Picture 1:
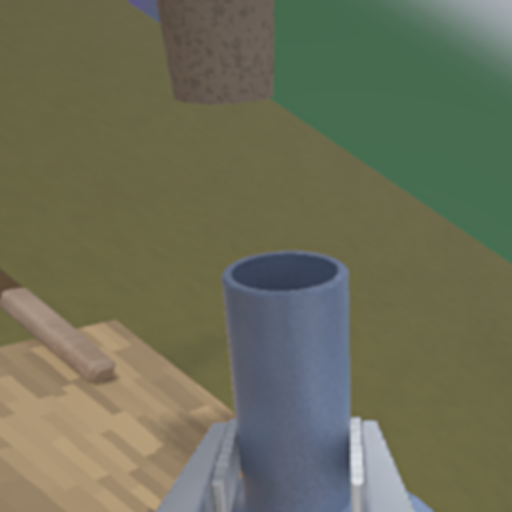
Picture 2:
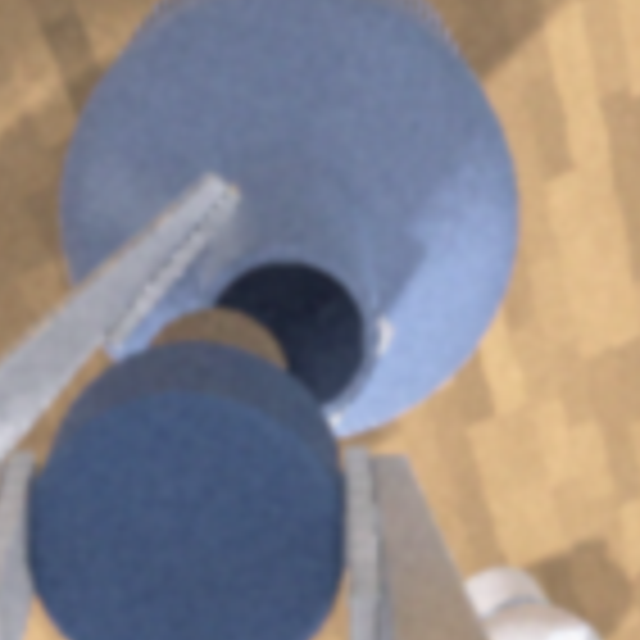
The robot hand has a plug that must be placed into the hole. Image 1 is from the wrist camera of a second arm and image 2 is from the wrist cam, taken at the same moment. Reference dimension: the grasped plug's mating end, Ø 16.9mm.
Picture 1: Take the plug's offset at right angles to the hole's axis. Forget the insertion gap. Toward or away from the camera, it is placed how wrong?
Too much toward the camera
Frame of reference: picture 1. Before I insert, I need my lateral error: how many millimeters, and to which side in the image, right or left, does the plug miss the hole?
7 mm, left
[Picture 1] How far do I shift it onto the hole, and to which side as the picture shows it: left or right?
7 mm to the right
